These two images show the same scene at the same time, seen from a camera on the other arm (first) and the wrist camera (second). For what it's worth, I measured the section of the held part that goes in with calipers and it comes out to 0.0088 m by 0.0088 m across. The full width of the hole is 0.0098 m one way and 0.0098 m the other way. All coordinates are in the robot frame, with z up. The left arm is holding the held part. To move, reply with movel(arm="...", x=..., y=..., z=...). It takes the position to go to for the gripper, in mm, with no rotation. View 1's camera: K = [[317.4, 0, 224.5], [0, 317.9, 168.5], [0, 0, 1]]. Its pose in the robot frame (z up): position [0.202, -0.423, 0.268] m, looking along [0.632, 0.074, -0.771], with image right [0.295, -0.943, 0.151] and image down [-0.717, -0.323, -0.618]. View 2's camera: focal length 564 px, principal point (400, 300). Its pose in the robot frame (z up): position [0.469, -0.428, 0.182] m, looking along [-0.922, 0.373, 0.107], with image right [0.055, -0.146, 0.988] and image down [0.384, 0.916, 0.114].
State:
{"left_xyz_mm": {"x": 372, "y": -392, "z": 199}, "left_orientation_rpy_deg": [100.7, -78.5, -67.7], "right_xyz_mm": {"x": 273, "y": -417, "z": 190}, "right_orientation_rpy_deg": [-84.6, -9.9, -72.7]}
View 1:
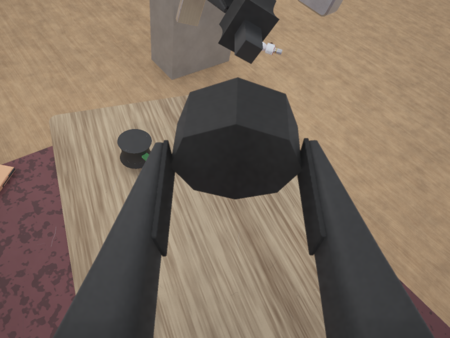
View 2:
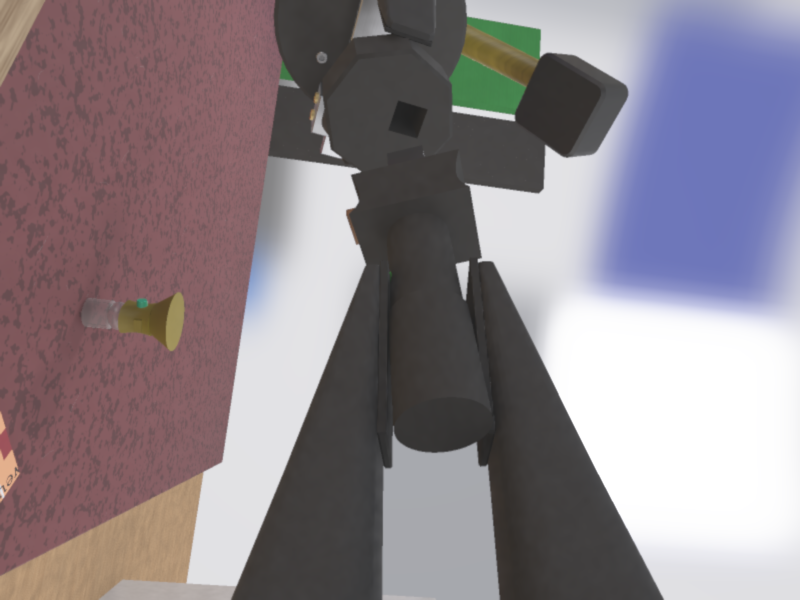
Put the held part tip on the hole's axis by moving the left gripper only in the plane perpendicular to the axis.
movel(arm="left", x=371, y=-389, z=205)

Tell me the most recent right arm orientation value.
[-84.6, -9.9, -72.7]
